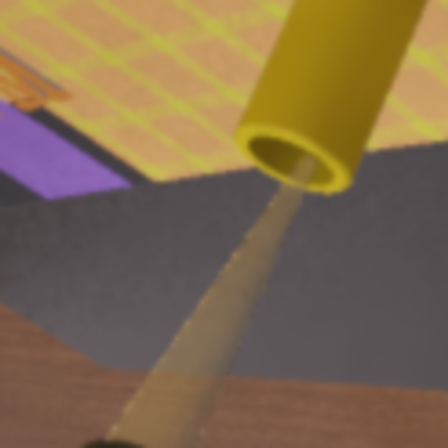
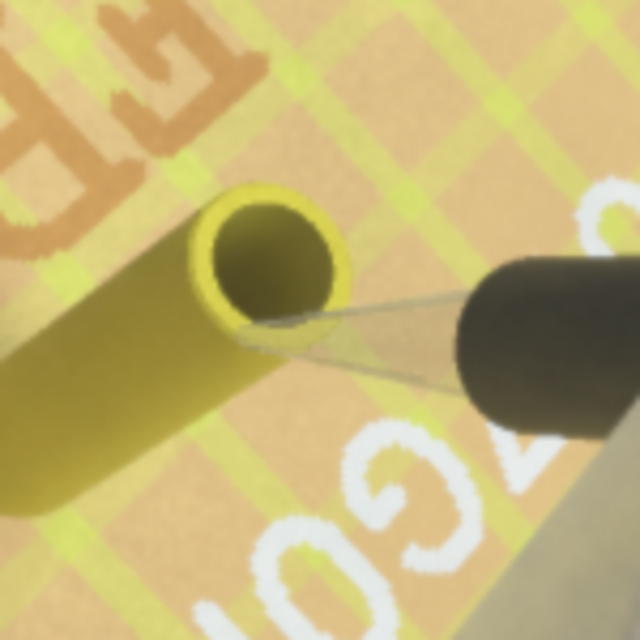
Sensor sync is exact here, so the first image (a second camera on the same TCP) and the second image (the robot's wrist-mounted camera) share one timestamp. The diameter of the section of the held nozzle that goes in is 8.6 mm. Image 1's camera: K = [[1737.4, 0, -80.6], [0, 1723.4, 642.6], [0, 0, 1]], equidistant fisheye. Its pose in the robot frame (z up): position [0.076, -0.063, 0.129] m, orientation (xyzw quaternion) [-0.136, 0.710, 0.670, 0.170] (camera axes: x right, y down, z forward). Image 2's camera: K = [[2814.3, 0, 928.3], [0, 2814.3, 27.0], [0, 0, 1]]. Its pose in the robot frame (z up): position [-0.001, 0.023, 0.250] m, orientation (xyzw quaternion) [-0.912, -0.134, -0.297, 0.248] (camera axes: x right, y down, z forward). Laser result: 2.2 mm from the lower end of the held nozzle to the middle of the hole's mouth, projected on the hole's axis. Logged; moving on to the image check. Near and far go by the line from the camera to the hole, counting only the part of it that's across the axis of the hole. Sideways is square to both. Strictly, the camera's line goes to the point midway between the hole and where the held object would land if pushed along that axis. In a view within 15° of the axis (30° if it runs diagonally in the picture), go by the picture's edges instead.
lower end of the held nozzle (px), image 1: x=309, y=161
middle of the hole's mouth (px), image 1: x=290, y=161
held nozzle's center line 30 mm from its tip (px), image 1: x=198, y=361
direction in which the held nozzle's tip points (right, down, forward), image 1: [0.48, -0.81, 0.34]
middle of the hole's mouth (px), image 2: x=273, y=264
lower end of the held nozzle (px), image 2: x=245, y=335
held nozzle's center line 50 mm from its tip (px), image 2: x=571, y=346
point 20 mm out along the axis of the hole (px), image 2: x=392, y=181
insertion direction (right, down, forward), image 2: [-0.61, 0.37, 0.70]
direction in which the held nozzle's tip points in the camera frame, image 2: [-0.61, 0.07, 0.79]
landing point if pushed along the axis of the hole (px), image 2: x=232, y=343
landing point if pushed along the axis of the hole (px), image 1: x=316, y=144
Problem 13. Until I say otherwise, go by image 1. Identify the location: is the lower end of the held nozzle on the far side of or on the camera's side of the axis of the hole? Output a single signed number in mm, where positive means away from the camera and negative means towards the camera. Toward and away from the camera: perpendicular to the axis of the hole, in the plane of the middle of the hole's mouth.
-7.6
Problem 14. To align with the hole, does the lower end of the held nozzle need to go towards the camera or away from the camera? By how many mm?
away, 7.6 mm
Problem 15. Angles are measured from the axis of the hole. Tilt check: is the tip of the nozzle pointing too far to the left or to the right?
right
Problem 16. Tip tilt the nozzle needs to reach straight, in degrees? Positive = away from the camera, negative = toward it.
-18°
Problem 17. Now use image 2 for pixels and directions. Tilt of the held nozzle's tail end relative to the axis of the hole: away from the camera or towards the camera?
towards
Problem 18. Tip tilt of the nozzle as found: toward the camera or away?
As found, the tip is tilted 12° away from the camera.
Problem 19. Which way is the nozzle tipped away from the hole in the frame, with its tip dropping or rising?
rising
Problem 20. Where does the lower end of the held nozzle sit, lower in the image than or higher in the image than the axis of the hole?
lower
